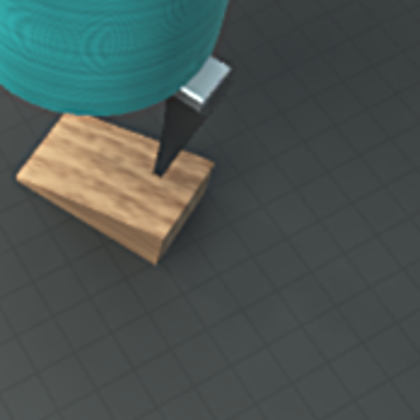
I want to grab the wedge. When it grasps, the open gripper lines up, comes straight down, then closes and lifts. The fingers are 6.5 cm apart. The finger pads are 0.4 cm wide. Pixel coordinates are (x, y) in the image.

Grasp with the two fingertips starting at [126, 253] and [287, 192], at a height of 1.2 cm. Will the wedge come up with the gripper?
No
